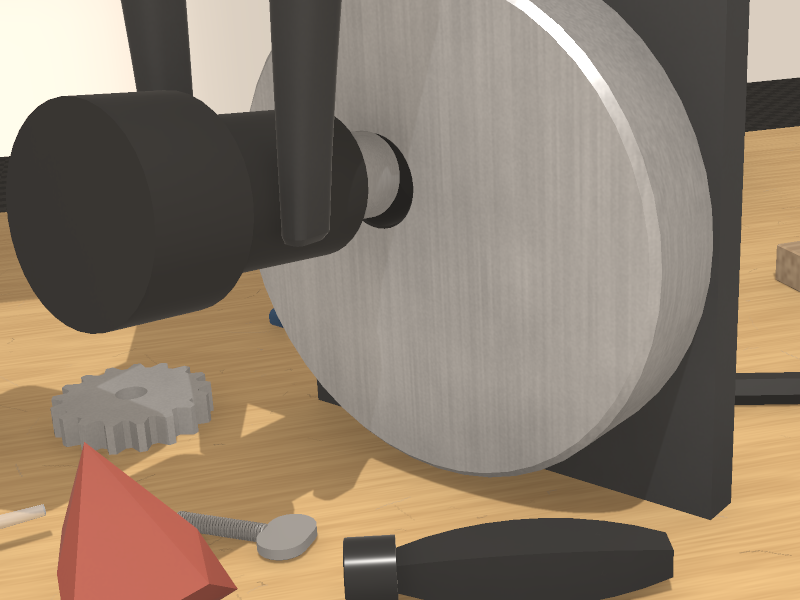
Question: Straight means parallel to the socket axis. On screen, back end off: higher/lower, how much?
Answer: Higher, 6.2°
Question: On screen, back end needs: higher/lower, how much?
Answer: Lower, 6.2°
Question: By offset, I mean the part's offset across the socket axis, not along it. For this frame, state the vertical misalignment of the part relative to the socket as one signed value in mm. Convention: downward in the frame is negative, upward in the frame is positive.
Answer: +2 mm
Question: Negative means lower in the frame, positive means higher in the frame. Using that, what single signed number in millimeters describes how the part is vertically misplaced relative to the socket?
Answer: +2 mm
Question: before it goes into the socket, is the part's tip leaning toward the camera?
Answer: no
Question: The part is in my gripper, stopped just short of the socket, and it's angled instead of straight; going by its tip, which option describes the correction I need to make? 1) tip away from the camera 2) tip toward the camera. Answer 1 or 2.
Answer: 2
